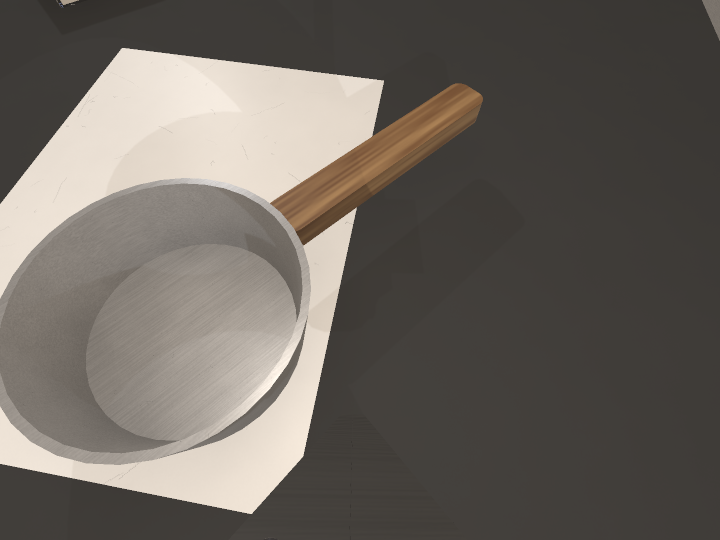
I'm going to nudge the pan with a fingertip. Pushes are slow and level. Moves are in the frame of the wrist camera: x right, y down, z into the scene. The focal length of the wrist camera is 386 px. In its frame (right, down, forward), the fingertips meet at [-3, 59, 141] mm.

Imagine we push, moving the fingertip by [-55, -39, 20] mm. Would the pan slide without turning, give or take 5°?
Yes.

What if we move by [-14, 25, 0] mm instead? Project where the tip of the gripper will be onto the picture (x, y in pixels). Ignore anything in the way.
[313, 499]

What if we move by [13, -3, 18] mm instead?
[384, 405]
